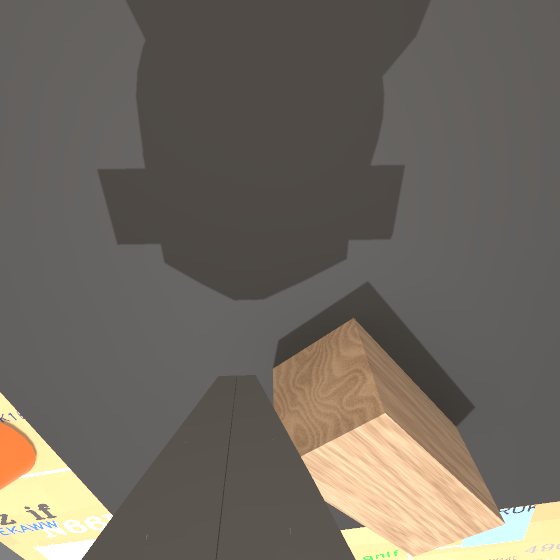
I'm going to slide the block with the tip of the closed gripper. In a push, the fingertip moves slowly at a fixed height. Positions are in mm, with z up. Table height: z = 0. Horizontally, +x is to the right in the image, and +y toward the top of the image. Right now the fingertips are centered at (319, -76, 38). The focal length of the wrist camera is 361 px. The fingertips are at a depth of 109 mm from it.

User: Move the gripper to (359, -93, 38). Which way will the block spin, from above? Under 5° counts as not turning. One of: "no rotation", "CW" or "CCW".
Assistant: CW

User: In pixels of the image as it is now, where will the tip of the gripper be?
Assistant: (361, 423)

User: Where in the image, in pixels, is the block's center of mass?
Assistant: (385, 443)

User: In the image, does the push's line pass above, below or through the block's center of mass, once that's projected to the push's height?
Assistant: Above it
